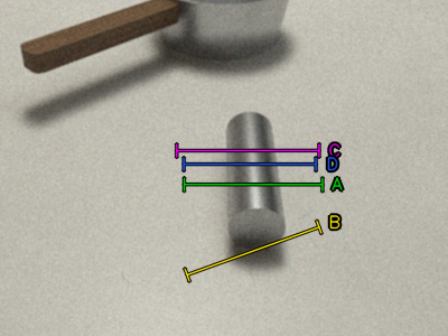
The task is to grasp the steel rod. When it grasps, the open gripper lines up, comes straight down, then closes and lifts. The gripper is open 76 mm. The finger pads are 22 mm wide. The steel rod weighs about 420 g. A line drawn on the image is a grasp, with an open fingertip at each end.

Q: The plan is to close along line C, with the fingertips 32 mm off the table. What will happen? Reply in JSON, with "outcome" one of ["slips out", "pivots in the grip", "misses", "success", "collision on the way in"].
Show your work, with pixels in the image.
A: Open fingertips: [176, 150] and [319, 150]
Way in: clear.
Between the pads: nothing. They close 4 mm short of it.
Answer: {"outcome": "misses"}
